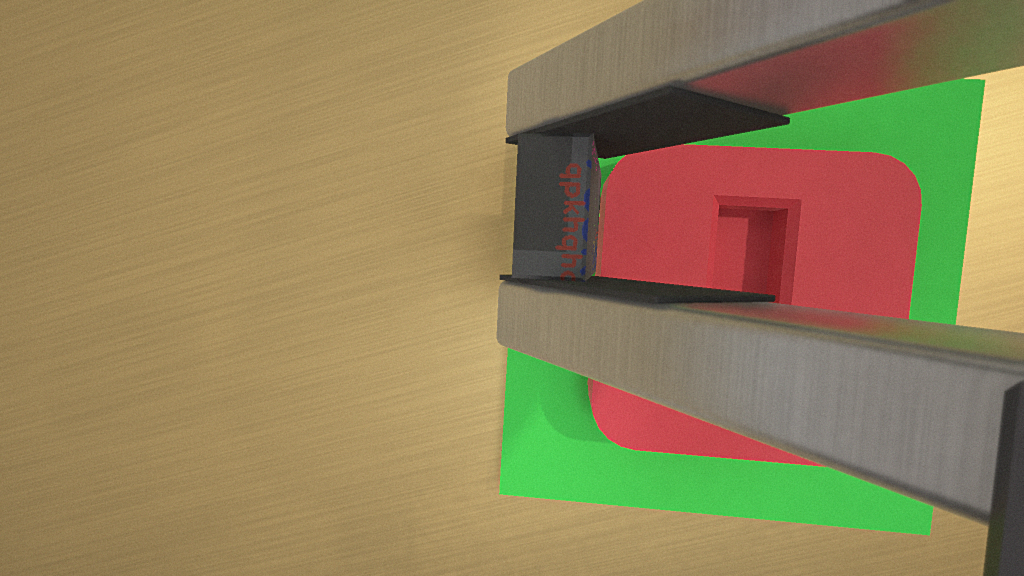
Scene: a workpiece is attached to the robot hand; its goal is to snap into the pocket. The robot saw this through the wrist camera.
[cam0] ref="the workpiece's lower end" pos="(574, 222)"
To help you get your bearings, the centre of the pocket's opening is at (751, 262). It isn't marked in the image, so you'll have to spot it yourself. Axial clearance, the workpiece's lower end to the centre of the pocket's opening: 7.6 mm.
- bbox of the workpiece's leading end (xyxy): [550, 176, 598, 268]
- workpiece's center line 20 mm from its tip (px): (565, 216)
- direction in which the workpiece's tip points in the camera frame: [0.19, -0.07, 0.98]
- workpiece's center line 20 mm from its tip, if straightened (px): (577, 216)
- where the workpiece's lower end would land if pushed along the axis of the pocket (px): (573, 224)
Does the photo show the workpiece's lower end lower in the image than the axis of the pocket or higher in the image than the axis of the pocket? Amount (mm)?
higher, 9.0 mm
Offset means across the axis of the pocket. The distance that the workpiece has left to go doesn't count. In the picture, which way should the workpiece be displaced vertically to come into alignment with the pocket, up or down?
Down
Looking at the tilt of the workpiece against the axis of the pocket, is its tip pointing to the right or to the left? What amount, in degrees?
right, 6°
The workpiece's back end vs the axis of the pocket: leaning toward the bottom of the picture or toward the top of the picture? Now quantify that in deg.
0°
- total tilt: 6°
